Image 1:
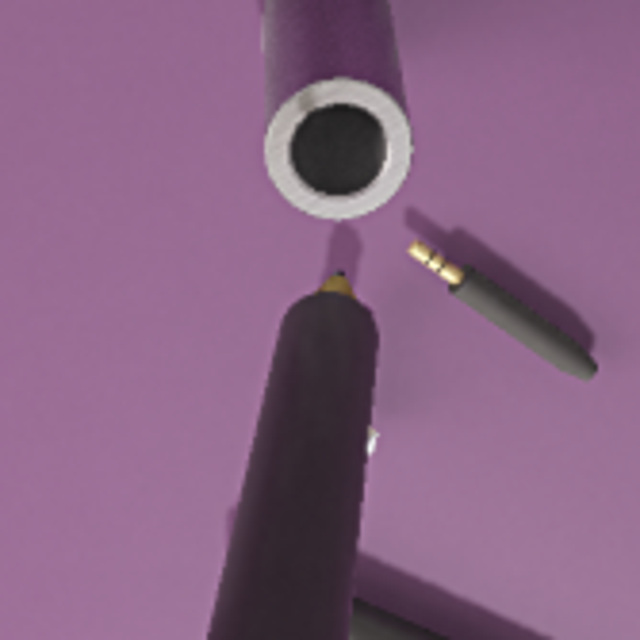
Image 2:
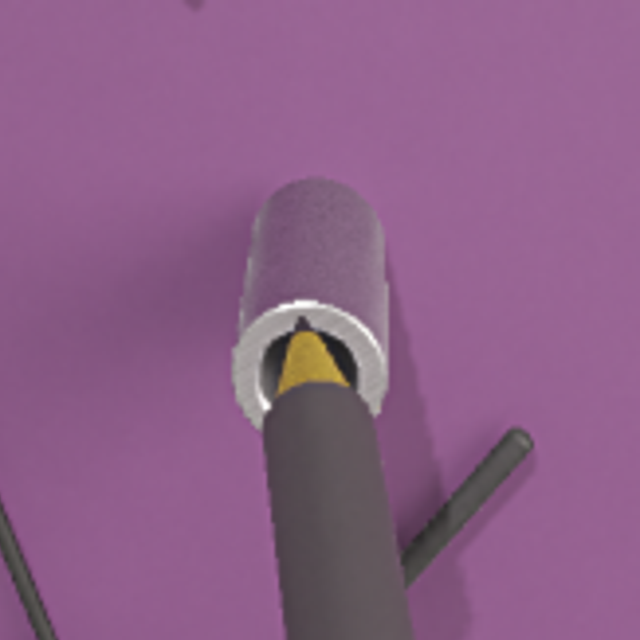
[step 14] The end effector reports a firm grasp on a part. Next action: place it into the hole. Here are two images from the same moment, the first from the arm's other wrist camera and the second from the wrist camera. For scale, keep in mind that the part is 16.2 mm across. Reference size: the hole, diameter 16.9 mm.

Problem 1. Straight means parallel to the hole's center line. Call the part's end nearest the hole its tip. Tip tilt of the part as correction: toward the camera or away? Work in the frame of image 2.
As correction, the tip should be tilted 8.0° away from the camera.

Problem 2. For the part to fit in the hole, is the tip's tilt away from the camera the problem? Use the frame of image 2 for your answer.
No

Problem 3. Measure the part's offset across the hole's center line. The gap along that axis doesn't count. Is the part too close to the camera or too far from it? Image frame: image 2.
Too close

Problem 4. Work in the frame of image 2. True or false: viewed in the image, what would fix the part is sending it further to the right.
True

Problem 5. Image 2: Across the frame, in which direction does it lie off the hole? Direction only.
left

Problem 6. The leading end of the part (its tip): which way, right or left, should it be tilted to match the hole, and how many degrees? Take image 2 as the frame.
Right, 7.3°

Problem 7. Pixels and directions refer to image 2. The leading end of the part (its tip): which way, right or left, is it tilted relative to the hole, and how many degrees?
Left, 7.3°

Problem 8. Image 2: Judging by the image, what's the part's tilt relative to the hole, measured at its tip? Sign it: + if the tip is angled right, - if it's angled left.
-7.3°
